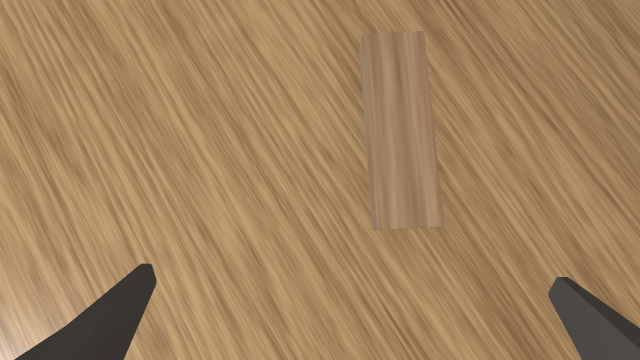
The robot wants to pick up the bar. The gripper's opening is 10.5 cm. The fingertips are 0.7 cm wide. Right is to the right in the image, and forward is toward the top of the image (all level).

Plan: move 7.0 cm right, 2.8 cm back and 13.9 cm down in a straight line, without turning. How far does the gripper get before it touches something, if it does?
About 13.7 cm
